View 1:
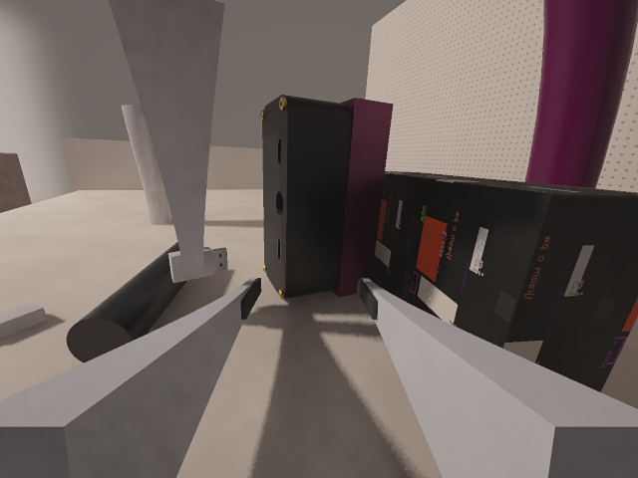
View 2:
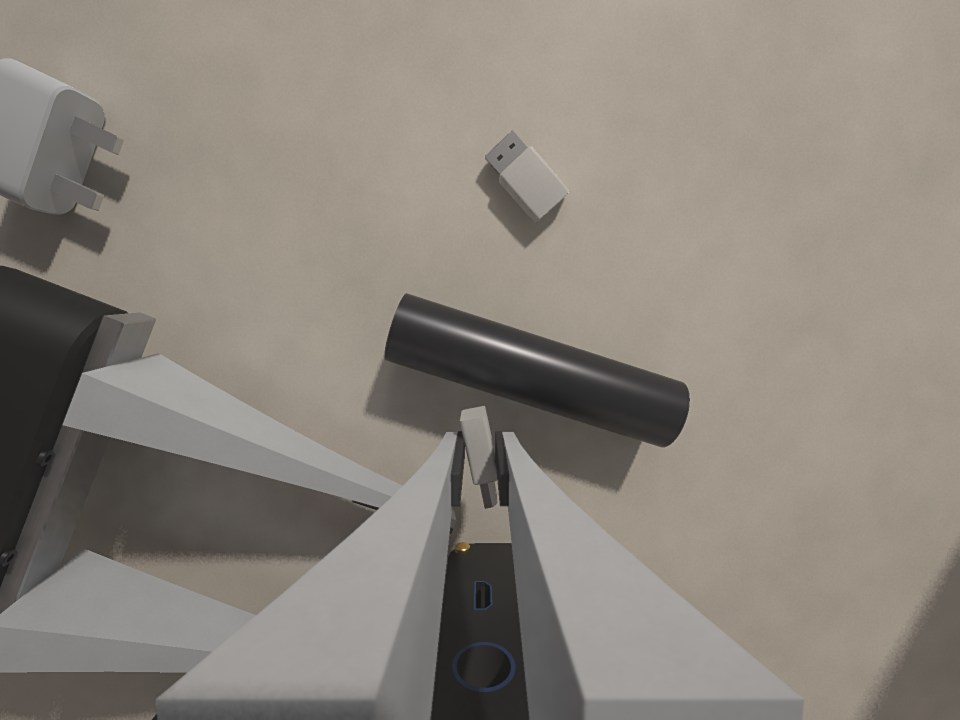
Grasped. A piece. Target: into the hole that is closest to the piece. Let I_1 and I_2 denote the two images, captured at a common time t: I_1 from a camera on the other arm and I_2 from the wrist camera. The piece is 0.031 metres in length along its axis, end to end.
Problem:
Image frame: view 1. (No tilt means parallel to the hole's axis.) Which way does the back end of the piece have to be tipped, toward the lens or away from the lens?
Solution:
Away from the lens
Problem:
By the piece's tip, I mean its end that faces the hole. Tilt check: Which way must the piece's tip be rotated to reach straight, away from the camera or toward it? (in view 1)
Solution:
The tip must be rotated 11° toward the camera.
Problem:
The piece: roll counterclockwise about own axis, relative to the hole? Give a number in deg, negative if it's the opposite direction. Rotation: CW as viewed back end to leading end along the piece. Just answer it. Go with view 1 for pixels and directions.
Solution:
0
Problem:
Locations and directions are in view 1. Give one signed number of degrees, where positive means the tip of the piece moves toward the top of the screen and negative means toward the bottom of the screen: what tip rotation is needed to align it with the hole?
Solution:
-4
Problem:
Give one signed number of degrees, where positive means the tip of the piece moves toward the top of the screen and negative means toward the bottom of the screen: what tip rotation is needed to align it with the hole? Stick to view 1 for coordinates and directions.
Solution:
-4
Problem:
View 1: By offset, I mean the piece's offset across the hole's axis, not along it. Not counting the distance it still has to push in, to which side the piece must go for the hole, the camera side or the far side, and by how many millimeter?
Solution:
To the camera side, 3.5 mm.
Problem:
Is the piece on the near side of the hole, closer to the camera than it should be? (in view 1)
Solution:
No
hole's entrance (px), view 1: (279, 249)
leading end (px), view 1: (226, 257)
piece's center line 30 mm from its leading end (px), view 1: (173, 267)
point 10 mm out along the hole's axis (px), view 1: (264, 251)
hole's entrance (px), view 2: (483, 594)
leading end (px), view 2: (490, 499)
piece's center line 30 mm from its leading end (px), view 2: (473, 416)
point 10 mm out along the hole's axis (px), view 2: (483, 568)
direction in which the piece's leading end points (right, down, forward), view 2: [0.20, 0.97, 0.12]
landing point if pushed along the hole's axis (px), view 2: (490, 590)
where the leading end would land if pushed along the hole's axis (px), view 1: (277, 252)
